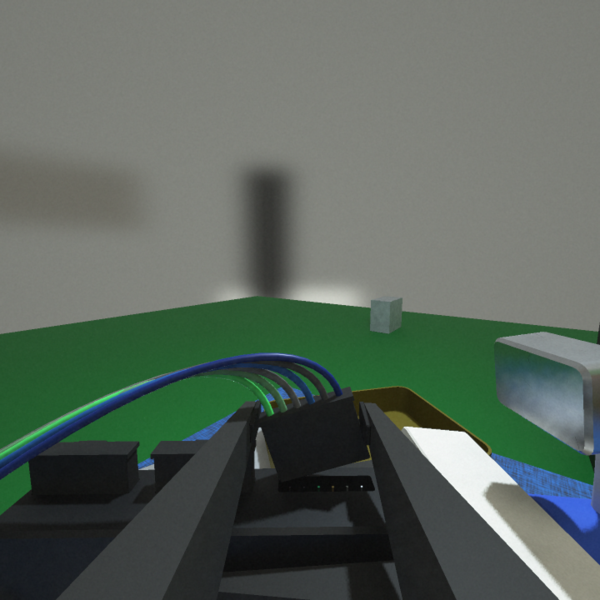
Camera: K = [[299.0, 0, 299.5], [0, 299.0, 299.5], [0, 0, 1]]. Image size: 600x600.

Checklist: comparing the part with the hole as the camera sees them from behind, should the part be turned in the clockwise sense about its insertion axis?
No
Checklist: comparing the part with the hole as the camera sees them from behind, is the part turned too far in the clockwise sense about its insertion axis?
Yes
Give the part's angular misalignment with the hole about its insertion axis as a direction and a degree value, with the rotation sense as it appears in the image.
clockwise 2 deg
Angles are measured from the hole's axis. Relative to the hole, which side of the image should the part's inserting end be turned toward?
Left
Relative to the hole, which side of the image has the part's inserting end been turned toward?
Right
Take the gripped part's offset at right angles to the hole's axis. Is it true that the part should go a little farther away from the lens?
No
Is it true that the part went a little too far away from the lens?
Yes
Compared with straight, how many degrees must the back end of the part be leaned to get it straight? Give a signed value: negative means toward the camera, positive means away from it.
+2°
